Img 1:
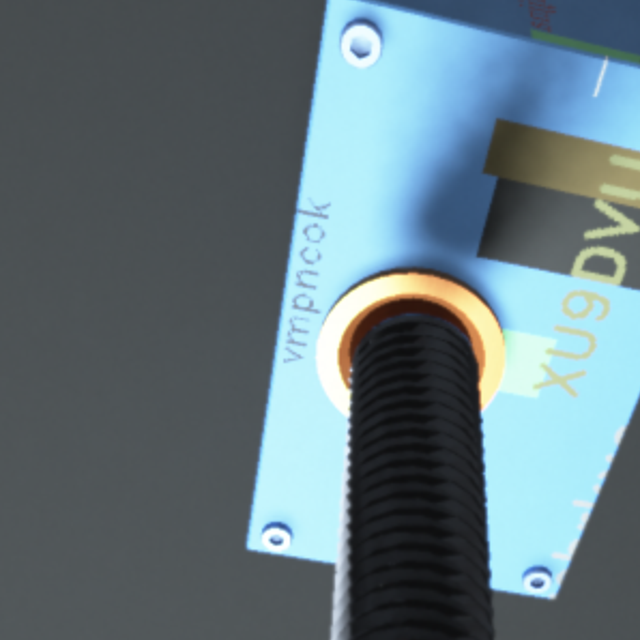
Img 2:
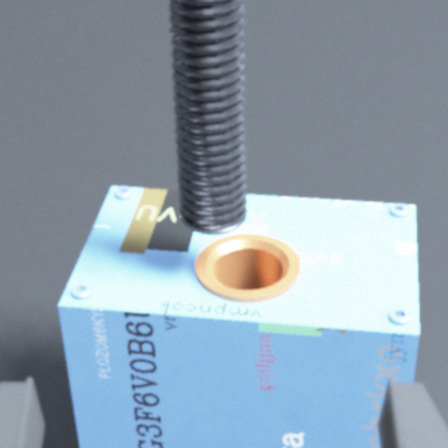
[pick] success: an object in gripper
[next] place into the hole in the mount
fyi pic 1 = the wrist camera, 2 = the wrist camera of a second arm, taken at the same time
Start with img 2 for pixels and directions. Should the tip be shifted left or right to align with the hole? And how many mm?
right, 9.8 mm

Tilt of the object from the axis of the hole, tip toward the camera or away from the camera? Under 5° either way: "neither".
neither

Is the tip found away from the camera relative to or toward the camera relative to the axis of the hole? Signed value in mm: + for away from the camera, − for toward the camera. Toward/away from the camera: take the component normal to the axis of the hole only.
0.1

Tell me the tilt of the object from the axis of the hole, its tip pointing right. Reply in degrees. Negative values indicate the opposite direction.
0
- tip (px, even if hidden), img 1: (414, 367)
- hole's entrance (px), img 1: (411, 361)
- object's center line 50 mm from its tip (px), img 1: (413, 590)
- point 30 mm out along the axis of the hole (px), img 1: (410, 469)
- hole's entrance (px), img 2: (247, 263)
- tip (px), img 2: (213, 217)
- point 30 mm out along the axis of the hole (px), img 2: (247, 179)
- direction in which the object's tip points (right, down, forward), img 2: [0.02, 0.83, 0.56]
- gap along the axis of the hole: 17.3 mm
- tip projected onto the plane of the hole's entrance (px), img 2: (215, 264)
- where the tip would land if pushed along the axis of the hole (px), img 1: (415, 309)

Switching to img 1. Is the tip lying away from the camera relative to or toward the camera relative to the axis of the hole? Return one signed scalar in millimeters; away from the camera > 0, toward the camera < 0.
-9.8

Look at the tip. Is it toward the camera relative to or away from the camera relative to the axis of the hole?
toward

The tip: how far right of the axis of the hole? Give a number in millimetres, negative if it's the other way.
0.6
